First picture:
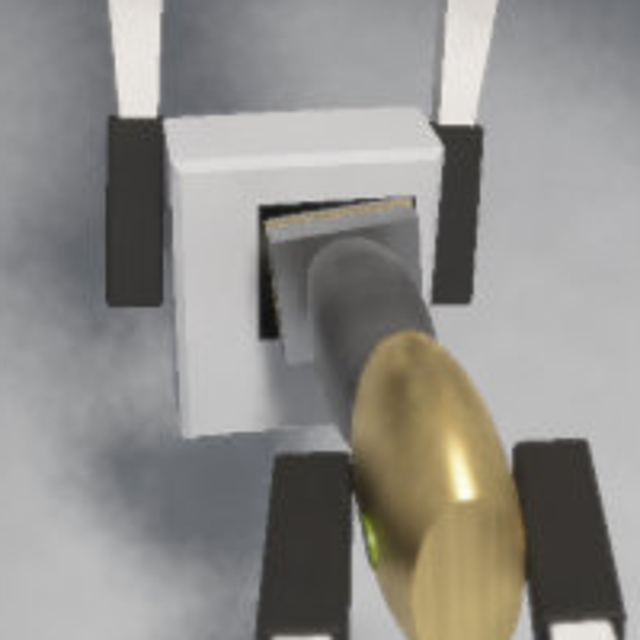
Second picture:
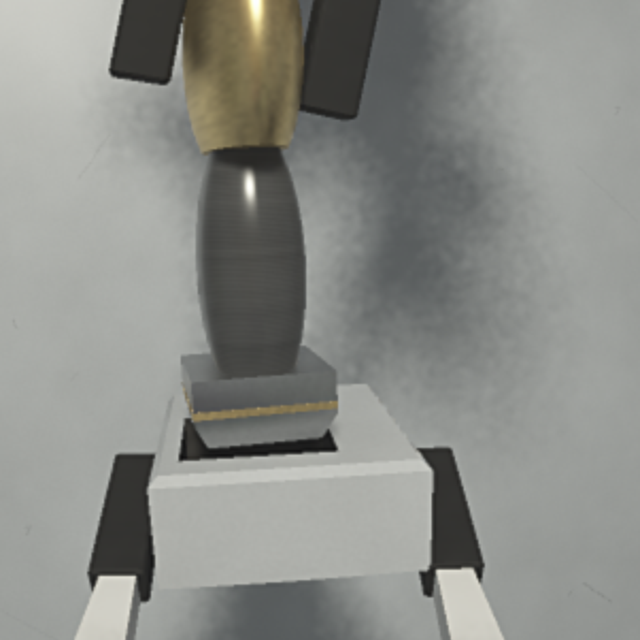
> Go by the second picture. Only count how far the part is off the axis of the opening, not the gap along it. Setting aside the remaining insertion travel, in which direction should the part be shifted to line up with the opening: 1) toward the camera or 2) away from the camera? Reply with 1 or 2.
2

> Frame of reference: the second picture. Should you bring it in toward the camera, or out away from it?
Out away from it

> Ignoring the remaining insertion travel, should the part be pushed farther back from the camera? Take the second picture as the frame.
Yes.
